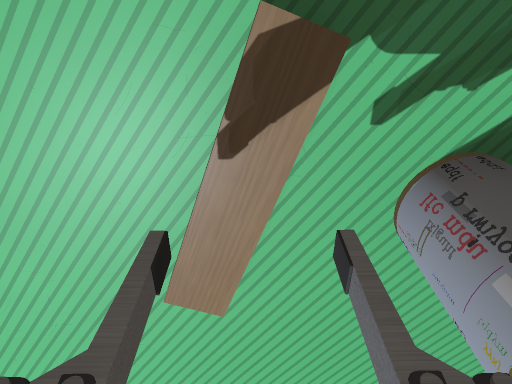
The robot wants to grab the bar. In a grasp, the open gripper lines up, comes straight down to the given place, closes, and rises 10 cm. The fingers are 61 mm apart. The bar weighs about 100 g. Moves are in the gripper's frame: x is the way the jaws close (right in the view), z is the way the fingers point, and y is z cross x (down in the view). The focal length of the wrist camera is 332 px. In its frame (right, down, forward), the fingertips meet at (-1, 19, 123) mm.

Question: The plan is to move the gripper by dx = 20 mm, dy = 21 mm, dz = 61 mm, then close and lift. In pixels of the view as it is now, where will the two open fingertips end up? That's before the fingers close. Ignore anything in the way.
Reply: (233, 205) and (342, 205)

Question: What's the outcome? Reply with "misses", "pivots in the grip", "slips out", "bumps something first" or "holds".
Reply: bumps something first

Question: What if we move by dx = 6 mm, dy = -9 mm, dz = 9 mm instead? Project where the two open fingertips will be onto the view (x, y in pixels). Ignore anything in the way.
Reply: (189, 210) and (348, 210)
